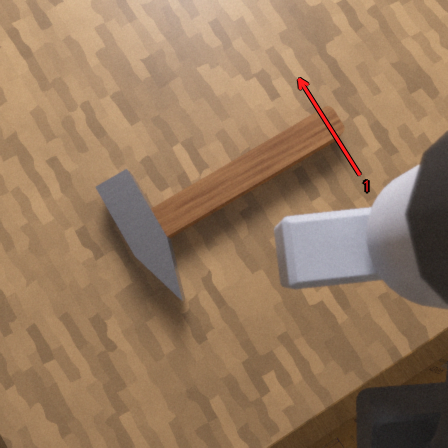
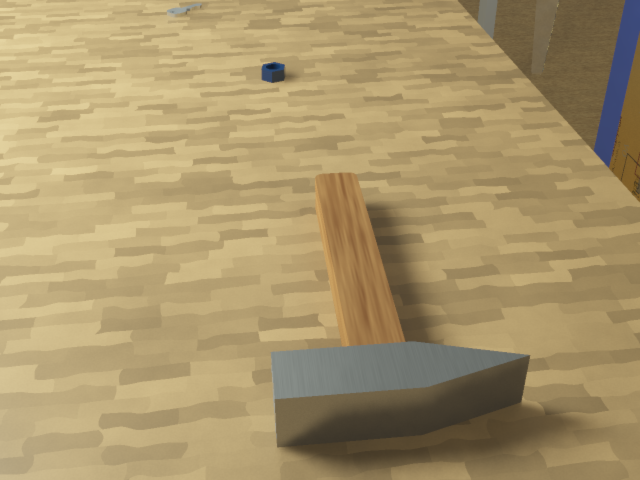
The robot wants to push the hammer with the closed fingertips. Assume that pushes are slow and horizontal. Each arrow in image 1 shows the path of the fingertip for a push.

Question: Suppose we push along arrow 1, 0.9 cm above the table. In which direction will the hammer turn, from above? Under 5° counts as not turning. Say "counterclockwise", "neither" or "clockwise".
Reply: counterclockwise

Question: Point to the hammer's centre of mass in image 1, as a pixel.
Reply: (152, 223)
